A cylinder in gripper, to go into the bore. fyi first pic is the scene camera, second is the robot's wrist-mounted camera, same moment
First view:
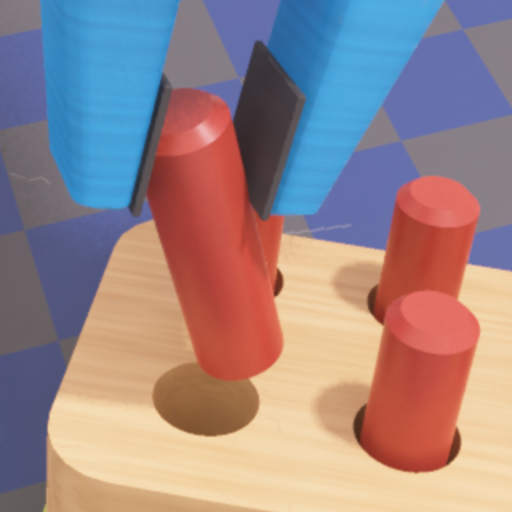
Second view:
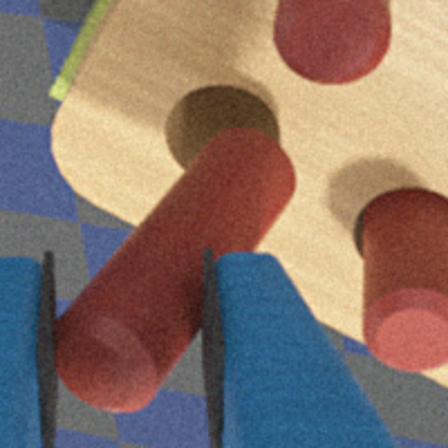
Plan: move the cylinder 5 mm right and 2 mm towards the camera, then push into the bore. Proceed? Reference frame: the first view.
Not yet. That move goes the wrong way. Tilt the cylinder's tail end 16° right and 8° away from the camera, pivoting on its leading end. Shift the cylinder 5 mm left and 2 mm towards the camera. Then push it straight in.
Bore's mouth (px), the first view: (206, 398)
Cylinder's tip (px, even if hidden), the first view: (241, 354)
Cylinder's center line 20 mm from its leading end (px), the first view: (217, 266)
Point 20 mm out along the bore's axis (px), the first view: (216, 302)
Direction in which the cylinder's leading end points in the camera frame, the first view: [0.19, 0.74, 0.65]
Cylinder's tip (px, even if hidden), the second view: (254, 165)
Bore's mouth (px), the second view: (222, 136)
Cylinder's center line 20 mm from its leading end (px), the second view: (198, 237)
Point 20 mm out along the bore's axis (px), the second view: (207, 208)
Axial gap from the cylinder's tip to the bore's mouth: 8 mm
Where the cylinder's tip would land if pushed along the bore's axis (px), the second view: (258, 137)
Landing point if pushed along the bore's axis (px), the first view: (237, 391)
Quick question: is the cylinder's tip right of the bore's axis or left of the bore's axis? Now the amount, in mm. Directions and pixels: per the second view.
5 mm right
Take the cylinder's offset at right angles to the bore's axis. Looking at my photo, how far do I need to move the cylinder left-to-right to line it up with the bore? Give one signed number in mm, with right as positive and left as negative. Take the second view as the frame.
-5 mm
